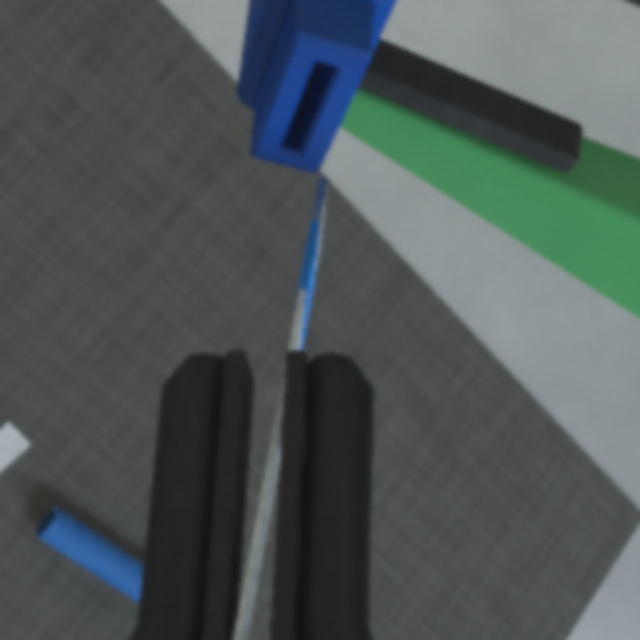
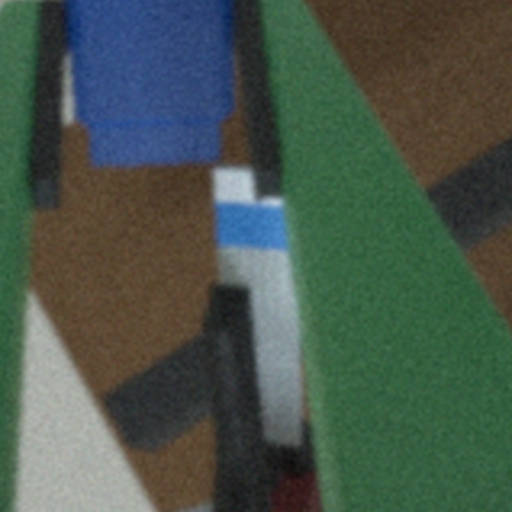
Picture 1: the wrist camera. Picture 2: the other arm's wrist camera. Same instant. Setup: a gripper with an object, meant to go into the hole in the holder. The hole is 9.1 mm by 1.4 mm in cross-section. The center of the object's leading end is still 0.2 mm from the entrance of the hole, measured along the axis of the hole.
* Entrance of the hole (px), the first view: x=306, y=111
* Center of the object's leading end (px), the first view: x=320, y=211
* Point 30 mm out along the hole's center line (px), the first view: x=266, y=512
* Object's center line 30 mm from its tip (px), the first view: x=251, y=581
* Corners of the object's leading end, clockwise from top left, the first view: x=319, y=176, x=328, y=178, x=321, y=244, x=313, y=242
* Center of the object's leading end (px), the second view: x=256, y=169
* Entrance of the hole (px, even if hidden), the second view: x=155, y=151
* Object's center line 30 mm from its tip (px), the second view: x=262, y=384
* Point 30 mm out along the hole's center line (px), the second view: x=164, y=378
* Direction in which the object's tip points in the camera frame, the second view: [-0.05, -0.85, -0.52]
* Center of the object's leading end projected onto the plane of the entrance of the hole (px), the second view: x=256, y=167
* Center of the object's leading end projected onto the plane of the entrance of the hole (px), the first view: x=320, y=209
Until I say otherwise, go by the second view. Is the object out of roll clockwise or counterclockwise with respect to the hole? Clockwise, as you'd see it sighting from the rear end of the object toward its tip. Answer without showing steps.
Counterclockwise
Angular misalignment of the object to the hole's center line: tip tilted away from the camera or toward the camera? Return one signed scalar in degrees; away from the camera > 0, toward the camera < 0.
-4.3
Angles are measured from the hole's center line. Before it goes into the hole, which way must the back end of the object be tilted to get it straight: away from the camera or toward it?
The back end must be tilted 4.3° toward the camera.
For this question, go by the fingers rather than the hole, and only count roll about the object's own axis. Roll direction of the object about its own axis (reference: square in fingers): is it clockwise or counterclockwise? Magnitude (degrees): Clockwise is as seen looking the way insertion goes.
Clockwise, 8.3 degrees
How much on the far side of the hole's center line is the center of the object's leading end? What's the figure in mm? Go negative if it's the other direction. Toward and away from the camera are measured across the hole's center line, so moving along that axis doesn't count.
-3.4
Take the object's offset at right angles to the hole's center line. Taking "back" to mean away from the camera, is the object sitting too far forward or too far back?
too far forward
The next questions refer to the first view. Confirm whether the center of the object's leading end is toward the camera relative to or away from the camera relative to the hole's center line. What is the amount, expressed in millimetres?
Away, 10.6 mm
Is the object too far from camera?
Yes
